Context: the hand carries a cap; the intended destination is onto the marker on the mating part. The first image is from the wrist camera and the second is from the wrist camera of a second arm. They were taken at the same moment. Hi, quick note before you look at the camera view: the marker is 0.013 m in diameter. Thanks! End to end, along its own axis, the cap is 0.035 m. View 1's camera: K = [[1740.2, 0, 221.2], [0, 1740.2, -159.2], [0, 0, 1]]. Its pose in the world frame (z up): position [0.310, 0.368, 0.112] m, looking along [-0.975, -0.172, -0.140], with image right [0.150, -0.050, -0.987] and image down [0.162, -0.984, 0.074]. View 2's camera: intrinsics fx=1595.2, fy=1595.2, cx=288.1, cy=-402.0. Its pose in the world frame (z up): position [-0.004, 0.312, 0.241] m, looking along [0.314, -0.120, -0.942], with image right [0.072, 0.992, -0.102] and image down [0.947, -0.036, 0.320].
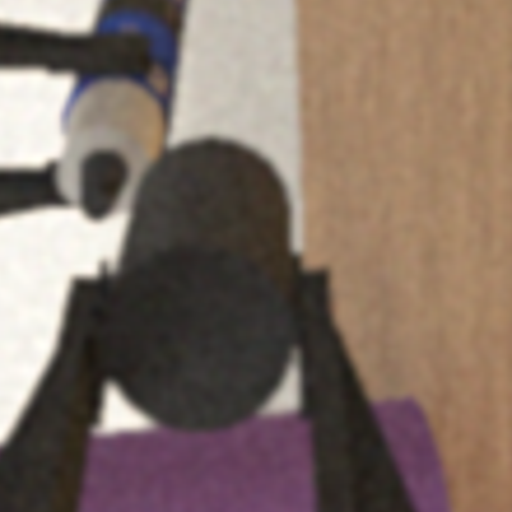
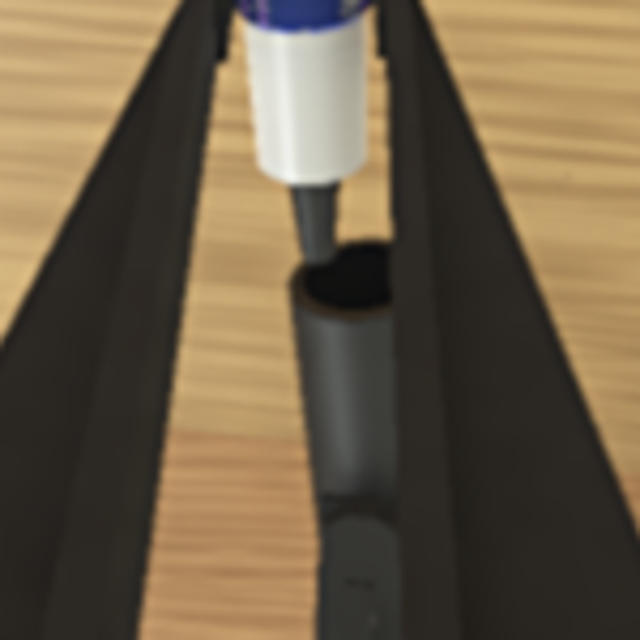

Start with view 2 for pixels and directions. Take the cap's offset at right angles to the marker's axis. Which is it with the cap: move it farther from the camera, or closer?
Move it closer to the camera, 13.5 mm.
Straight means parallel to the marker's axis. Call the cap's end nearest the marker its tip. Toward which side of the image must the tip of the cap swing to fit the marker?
Right
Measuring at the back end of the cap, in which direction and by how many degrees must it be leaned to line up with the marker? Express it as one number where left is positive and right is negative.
+3.3°
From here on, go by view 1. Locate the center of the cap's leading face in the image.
(211, 213)
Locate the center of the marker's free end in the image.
(96, 207)
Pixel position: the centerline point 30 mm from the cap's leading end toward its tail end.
(198, 319)
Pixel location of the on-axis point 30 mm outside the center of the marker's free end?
(69, 321)
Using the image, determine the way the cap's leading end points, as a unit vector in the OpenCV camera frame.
[0.04, -0.11, 0.99]
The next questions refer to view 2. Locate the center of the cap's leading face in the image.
(361, 276)
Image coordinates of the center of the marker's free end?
(318, 252)
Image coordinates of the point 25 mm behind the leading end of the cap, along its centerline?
(383, 471)
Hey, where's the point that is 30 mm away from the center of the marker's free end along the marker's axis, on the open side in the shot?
(331, 503)
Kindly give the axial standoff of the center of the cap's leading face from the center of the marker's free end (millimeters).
11.4 mm
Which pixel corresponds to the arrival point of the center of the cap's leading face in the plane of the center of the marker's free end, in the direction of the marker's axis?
(357, 186)
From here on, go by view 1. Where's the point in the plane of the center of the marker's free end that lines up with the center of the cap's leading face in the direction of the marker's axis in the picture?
(214, 176)
